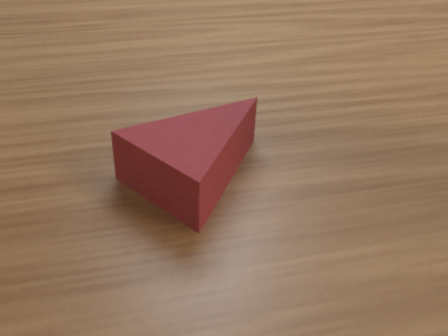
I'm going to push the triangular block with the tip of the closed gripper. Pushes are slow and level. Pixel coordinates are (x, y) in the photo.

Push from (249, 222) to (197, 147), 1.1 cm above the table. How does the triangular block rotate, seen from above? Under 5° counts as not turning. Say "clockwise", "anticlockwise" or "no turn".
no turn
